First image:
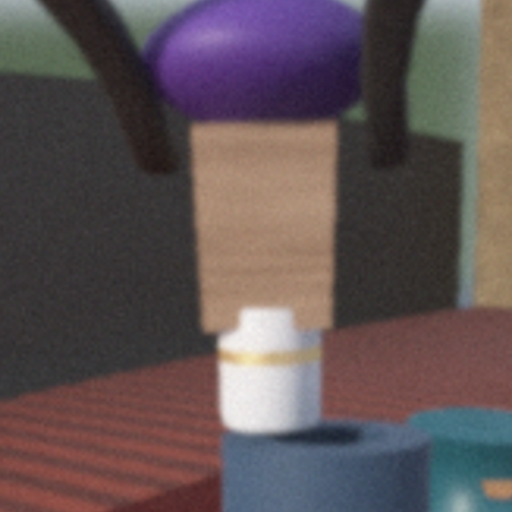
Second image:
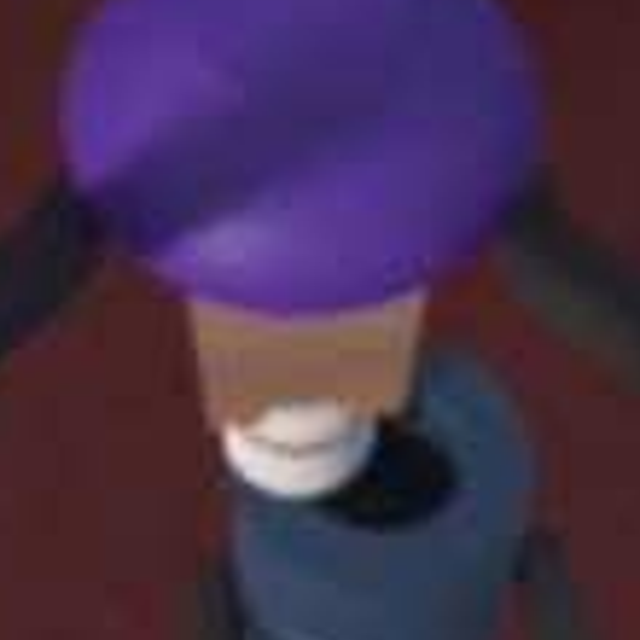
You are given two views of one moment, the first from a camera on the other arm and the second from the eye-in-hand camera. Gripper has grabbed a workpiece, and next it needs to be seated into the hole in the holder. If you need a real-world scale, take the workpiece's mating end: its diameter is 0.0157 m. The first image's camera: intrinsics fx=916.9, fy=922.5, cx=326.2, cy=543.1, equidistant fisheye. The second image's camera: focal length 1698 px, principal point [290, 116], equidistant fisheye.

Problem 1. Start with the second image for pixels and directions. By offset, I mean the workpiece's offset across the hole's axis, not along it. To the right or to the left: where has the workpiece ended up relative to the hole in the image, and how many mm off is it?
To the left, 9.1 mm

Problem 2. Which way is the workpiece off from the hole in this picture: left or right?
left

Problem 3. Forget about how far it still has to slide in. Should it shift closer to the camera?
Yes

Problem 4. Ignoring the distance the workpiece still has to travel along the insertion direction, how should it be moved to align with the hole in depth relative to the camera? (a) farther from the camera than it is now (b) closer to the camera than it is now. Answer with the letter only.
b

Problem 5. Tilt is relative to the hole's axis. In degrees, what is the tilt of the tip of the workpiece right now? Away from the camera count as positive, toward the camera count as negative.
+4°

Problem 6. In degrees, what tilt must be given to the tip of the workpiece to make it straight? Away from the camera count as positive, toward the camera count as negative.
-4°
